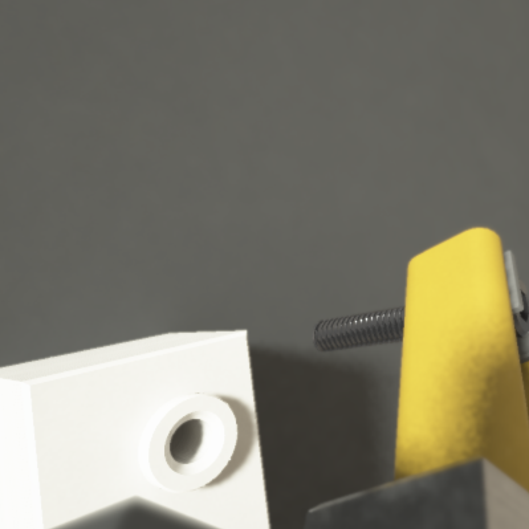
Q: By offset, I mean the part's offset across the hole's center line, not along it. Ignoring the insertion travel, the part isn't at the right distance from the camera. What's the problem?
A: It's too far from the camera.
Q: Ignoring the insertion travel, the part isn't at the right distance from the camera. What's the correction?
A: Bring it closer to the camera.
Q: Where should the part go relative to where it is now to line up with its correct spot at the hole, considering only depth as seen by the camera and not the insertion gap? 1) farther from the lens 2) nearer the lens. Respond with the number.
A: 2
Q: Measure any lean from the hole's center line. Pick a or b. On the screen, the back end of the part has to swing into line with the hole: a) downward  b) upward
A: a
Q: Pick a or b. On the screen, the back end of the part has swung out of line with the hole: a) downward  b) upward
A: b
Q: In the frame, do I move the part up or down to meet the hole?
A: down
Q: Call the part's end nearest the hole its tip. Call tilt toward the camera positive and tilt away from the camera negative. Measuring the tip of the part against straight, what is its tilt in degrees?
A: +9.9°
